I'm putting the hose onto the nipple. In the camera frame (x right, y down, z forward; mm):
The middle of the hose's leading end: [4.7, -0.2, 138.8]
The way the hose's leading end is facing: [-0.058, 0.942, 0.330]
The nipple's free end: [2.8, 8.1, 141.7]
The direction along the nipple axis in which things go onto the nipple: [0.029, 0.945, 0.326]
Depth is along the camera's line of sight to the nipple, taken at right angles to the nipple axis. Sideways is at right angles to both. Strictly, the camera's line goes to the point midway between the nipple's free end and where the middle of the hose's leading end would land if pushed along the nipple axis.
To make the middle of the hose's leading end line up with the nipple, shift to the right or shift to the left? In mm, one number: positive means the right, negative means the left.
-2.2
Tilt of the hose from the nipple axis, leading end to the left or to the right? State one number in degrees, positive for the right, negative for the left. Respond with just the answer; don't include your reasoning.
-5
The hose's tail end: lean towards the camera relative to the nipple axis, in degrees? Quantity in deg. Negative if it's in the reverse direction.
0
